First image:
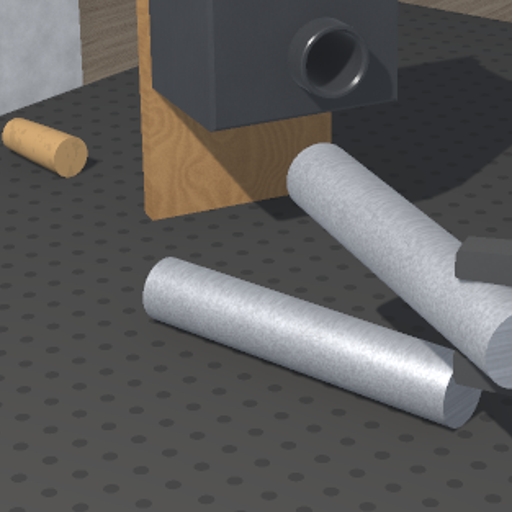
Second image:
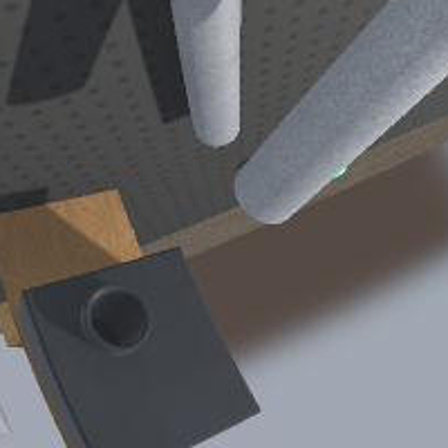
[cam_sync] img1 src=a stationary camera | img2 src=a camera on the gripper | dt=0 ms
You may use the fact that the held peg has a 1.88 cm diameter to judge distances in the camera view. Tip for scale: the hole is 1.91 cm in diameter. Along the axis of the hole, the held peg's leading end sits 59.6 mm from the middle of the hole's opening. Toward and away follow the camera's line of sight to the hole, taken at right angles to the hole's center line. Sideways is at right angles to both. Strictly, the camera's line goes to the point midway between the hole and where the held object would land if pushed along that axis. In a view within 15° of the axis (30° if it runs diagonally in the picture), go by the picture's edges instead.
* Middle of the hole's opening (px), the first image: (335, 62)
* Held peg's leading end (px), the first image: (319, 176)
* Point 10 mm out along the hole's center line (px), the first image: (351, 71)
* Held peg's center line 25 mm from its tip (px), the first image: (361, 211)
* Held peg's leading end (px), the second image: (265, 193)
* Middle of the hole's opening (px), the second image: (118, 316)
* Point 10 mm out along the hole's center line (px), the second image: (124, 309)
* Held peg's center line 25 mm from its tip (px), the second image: (310, 147)
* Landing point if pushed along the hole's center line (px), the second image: (196, 261)
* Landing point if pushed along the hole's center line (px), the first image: (227, 110)
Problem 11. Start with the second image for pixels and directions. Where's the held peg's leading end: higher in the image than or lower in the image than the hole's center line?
Higher
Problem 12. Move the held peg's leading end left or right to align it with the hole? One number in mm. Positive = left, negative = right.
22.4
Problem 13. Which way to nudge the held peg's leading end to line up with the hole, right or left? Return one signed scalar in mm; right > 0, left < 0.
-22.4
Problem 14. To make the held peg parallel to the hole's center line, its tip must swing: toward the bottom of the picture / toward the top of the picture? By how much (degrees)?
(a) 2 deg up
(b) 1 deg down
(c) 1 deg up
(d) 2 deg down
a
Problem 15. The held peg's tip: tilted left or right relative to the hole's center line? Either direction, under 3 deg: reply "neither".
neither
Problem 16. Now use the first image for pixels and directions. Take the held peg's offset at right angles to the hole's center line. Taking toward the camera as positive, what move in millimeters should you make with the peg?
-22.5 mm
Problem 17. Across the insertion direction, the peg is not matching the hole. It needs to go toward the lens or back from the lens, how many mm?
Back from the lens, 22.5 mm.
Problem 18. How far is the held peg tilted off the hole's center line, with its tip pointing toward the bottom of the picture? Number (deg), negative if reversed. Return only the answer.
-2
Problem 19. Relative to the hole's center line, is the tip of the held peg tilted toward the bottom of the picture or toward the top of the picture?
Up
